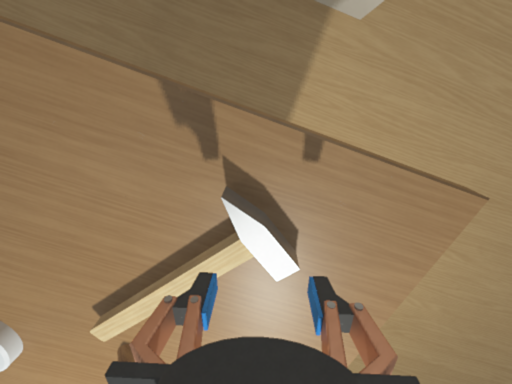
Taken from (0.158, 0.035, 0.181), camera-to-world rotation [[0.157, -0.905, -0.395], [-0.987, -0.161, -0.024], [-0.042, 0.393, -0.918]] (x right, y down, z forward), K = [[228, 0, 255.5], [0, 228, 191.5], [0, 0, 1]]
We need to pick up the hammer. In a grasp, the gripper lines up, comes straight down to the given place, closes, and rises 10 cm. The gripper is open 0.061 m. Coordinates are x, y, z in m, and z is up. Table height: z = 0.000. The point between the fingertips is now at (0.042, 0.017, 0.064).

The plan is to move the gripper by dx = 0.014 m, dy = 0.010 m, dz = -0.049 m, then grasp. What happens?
It's held firmly, and lifts cleanly.

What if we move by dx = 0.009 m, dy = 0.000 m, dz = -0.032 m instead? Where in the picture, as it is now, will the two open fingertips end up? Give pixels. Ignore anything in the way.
(226, 242) and (304, 244)

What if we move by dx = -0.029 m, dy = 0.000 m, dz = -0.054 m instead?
(225, 261) and (290, 263)

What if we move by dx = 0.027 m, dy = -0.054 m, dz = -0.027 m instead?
(299, 237) and (382, 240)

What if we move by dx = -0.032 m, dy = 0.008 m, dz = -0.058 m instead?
(218, 258) and (281, 261)

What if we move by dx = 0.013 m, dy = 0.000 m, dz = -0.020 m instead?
(224, 247) and (307, 249)

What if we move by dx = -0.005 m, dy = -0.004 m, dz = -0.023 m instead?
(227, 264) and (305, 266)

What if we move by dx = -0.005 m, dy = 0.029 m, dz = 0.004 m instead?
(172, 284) and (263, 287)
